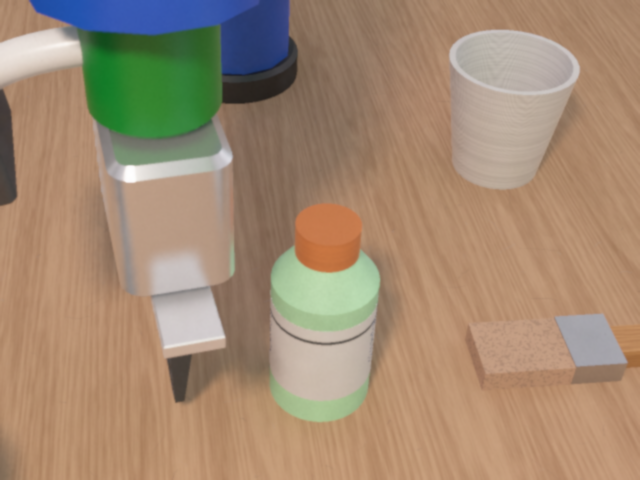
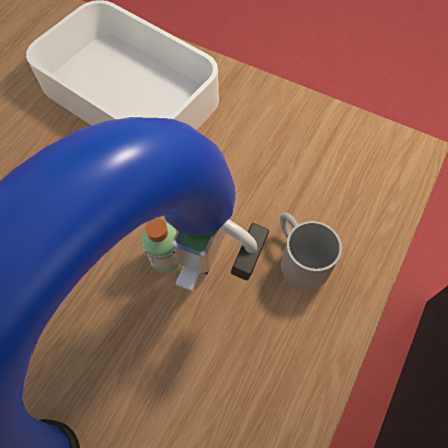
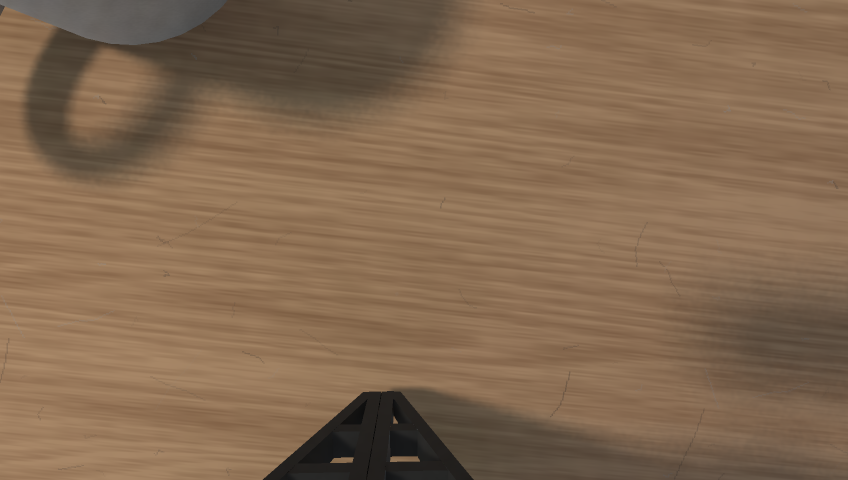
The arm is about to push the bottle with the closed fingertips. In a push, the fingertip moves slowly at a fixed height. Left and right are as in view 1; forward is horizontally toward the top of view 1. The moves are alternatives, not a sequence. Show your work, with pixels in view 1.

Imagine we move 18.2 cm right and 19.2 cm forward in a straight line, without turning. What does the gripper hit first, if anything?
Path of the gripper's tip: (178, 394) to (508, 165)
Height above the table: 1.0 cm to 1.0 cm
After 4.6 cm, a finger hits the bottle at (274, 286).
Answer: The bottle

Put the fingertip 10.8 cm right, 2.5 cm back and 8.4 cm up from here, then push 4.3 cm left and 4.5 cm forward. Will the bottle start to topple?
Center of mass: (322, 320)
Path: (438, 307) to (326, 230)
The push is 9.5 cm up, and the edge of the base is 2.4 cm past the center of mass.
Tipping takes table friction over about 0.3, and most tables have more.
Answer: Yes.

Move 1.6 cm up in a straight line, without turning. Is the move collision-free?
Path of the gripper's tip: (178, 394) to (176, 370)
Height above the table: 1.0 cm to 2.6 cm
Nothing is in the way.
Answer: Yes
